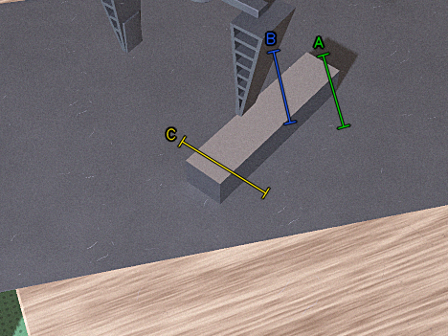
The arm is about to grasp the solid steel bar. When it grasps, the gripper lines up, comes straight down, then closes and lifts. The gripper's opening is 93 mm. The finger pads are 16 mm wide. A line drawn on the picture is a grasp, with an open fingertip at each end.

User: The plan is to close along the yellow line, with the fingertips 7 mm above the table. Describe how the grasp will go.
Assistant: It swings in the fingers, since they grip too far from its center of mass.
